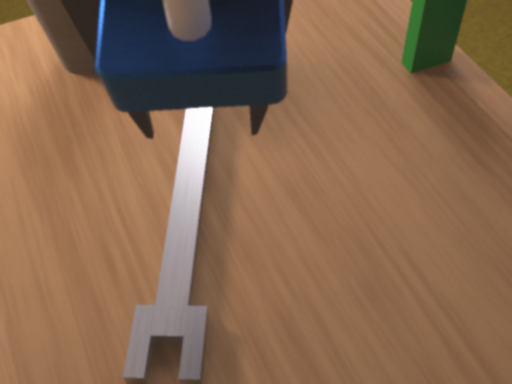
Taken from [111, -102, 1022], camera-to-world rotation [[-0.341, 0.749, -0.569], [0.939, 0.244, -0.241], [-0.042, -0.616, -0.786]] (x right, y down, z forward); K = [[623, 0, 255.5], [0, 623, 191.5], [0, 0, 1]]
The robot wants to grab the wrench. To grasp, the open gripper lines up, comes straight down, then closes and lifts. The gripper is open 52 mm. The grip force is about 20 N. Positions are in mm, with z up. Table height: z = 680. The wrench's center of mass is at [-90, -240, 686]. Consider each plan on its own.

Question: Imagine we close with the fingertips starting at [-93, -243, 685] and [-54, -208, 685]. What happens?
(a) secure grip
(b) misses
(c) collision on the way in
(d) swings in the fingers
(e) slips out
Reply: c

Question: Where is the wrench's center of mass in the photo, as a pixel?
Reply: [184, 226]

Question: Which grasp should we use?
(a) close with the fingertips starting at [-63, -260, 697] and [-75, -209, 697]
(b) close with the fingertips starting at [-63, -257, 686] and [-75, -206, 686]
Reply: (b)

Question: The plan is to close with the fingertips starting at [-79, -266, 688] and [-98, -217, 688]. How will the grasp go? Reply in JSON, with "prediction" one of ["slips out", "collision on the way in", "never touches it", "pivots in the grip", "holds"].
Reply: {"prediction": "holds"}

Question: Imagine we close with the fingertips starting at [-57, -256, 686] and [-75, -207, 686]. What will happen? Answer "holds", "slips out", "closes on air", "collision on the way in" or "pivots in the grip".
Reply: holds

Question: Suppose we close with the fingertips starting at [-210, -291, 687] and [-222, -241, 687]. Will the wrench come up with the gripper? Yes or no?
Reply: No

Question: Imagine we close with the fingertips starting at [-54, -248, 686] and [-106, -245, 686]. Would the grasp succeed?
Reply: No.

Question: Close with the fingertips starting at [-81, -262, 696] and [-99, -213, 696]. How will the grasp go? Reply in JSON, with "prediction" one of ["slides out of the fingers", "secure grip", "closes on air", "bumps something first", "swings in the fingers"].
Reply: {"prediction": "closes on air"}
